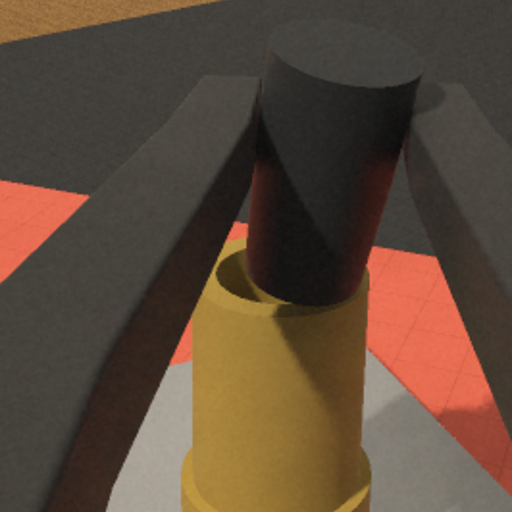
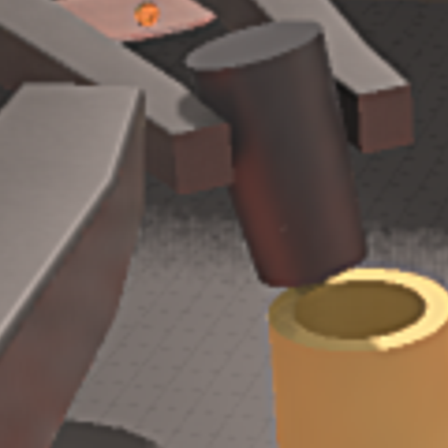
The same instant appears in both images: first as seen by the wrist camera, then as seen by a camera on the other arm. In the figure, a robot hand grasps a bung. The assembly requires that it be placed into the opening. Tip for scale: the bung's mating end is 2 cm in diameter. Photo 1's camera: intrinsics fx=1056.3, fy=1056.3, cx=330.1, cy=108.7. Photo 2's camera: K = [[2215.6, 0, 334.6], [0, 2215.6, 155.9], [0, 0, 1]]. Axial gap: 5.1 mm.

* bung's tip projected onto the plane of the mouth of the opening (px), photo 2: [315, 293]
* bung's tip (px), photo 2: [313, 263]
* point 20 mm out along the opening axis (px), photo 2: [352, 189]
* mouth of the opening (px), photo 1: [280, 272]
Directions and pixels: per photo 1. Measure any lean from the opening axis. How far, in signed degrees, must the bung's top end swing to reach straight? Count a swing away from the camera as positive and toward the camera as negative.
+9°
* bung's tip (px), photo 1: [303, 268]
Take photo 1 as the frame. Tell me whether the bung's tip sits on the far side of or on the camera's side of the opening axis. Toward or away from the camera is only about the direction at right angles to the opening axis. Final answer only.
camera's side
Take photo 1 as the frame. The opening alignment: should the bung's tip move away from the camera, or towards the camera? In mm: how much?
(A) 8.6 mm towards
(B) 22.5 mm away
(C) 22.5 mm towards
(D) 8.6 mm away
D
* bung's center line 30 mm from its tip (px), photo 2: [264, 83]
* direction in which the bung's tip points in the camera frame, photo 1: [-0.17, 0.88, 0.45]
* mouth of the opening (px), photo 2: [359, 308]
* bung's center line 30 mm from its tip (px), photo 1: [338, 92]
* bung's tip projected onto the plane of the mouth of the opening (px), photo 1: [302, 299]
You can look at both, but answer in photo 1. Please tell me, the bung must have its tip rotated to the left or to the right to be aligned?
To the right.
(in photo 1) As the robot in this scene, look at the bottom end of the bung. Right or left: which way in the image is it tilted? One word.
left
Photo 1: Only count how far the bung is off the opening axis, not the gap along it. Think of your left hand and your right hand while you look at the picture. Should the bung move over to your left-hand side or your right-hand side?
It should move over to the left-hand side.
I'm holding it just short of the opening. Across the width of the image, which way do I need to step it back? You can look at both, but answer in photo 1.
To the left.
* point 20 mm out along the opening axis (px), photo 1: [283, 155]
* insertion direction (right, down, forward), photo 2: [0.06, 0.92, 0.38]
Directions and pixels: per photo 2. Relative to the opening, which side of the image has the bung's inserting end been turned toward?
Right
